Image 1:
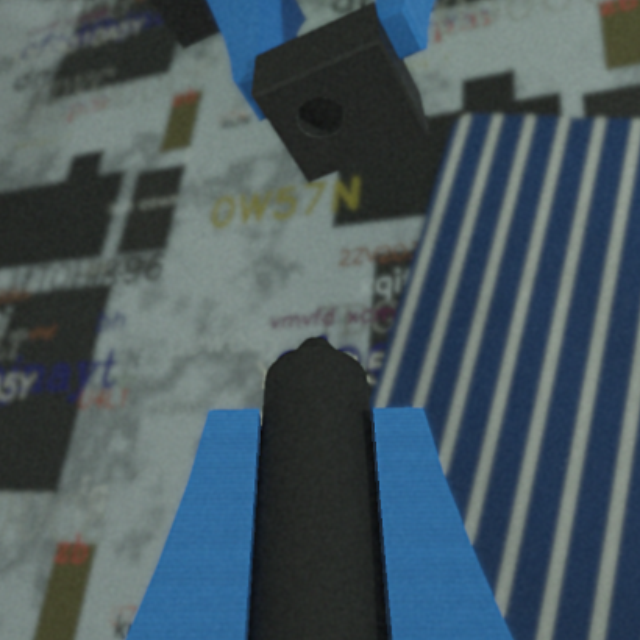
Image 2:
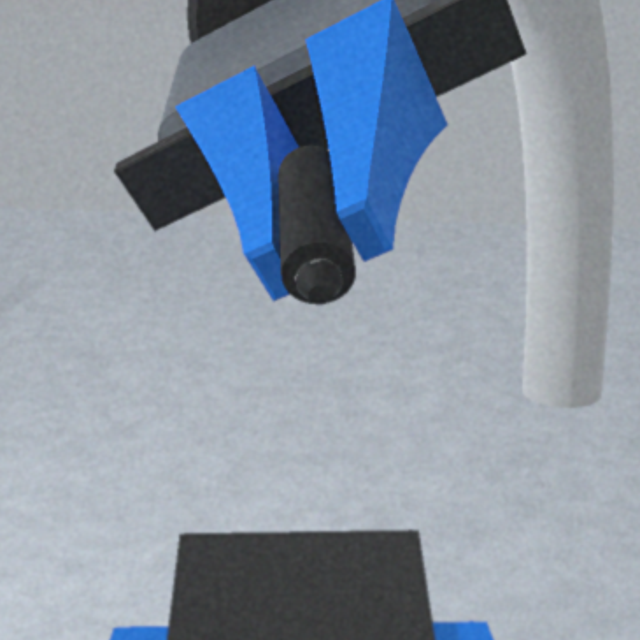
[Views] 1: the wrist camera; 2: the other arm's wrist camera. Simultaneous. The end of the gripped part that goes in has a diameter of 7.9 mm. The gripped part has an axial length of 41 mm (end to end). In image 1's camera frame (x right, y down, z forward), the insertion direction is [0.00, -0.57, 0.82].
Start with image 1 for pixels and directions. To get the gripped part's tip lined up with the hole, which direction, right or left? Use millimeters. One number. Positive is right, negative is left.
1
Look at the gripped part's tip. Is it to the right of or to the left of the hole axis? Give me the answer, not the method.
Left
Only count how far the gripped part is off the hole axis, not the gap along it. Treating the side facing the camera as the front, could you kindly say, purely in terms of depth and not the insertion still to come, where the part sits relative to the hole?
In front of it
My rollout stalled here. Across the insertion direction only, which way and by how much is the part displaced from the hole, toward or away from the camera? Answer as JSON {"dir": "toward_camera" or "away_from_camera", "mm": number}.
{"dir": "toward_camera", "mm": 2}
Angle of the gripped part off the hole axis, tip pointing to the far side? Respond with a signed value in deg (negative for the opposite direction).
3
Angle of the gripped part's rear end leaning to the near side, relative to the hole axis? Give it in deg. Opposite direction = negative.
3
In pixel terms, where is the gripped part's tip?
(315, 347)
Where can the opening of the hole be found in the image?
(320, 117)
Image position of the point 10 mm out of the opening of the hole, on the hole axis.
(321, 147)
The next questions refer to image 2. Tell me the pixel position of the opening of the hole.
(331, 585)
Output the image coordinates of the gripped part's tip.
(320, 295)
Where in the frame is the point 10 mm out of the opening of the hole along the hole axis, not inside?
(328, 521)
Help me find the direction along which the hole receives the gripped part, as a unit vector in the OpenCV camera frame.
[0.01, 0.61, -0.79]
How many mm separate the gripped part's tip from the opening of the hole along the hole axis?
58 mm
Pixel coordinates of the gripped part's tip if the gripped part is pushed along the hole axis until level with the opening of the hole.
(334, 571)
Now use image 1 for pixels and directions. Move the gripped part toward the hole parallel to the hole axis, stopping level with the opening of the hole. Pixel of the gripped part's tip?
(313, 108)
